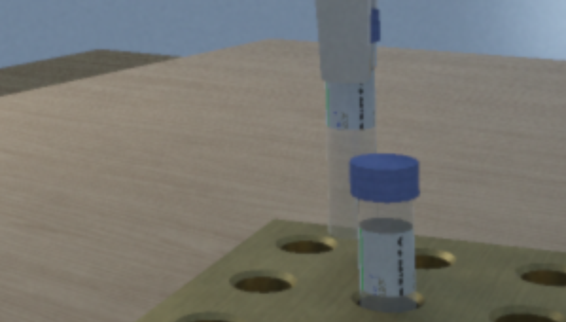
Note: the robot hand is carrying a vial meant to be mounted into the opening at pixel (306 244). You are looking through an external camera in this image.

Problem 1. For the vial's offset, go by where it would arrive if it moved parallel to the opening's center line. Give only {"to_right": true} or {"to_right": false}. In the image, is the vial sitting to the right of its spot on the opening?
{"to_right": true}
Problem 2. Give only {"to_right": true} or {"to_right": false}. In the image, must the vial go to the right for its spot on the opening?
{"to_right": false}
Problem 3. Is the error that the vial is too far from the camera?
No
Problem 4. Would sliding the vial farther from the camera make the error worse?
No
